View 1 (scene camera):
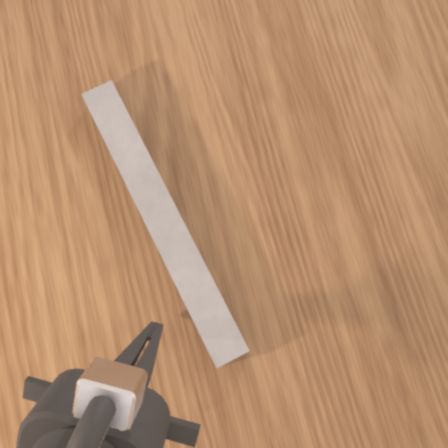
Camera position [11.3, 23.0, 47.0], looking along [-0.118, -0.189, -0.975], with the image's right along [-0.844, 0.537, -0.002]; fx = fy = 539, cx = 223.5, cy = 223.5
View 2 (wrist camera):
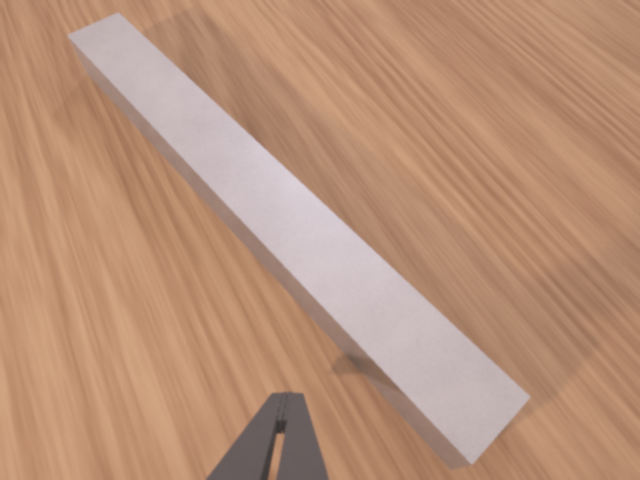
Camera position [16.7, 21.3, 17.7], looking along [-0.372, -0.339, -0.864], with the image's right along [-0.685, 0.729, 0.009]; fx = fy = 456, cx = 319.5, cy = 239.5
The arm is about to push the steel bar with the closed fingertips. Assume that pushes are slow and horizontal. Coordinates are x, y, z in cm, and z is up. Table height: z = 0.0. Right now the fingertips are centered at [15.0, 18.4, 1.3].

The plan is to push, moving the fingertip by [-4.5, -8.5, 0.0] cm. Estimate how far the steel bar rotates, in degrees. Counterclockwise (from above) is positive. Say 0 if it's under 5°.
0

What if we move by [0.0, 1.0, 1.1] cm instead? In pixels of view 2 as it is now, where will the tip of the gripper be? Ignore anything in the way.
[307, 412]

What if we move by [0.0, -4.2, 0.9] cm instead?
[203, 308]

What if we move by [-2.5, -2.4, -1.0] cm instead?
[291, 313]

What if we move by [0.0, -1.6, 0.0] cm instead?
[256, 365]
